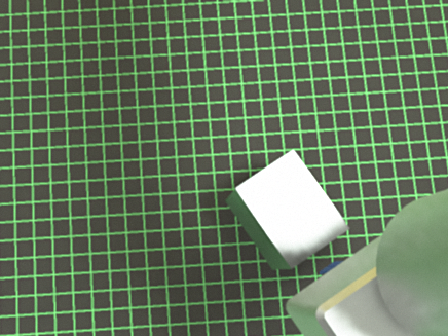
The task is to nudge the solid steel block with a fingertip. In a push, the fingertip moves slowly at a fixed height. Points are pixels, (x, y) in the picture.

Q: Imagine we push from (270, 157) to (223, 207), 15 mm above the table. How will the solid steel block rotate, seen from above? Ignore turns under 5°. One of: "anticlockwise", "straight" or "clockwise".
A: anticlockwise
